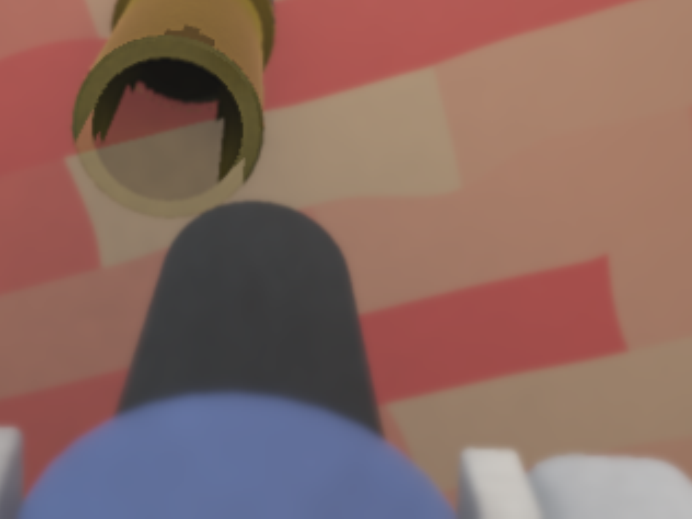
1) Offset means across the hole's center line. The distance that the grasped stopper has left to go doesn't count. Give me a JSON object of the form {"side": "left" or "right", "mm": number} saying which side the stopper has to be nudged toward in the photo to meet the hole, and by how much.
{"side": "left", "mm": 8}
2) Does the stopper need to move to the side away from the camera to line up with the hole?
Yes
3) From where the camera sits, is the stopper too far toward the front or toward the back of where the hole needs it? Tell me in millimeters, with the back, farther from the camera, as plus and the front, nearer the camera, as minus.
-2 mm
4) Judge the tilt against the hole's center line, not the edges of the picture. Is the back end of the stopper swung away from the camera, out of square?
Yes
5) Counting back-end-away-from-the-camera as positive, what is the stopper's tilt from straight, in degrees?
2.2 degrees
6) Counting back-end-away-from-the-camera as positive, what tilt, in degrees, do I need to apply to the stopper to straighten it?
-2.2 degrees
